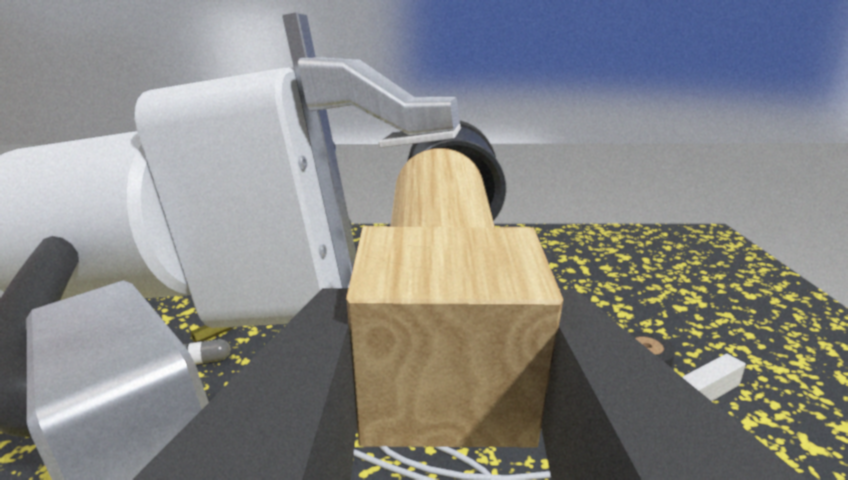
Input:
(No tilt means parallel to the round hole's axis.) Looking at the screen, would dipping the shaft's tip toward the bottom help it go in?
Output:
Yes
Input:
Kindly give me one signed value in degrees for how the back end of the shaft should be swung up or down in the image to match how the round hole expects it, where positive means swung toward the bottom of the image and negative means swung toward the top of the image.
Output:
-10°
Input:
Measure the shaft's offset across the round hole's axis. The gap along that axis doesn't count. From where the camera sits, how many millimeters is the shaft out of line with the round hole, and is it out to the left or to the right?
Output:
6 mm, to the left
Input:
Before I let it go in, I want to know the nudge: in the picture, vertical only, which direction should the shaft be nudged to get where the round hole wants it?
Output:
Down
